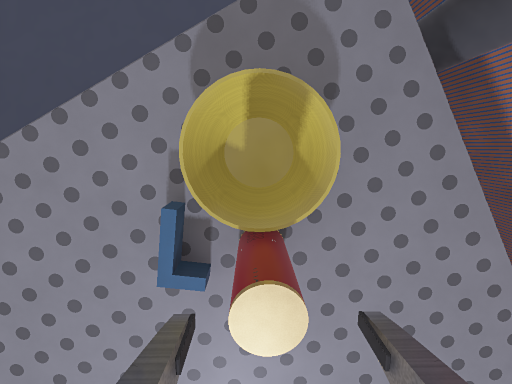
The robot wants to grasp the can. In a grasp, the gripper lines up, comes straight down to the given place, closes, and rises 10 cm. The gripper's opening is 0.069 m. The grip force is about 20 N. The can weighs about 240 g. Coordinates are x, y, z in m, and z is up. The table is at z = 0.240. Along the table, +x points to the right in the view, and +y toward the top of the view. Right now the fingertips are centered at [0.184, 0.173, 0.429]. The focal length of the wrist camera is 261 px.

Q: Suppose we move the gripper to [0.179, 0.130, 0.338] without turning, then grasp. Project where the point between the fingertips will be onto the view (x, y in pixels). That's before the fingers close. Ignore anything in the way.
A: [258, 292]

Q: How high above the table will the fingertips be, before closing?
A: 0.098 m

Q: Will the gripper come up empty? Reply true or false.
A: false

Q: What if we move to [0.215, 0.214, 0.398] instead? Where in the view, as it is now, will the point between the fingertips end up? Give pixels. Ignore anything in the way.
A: [331, 207]

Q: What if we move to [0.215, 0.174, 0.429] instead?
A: [348, 314]
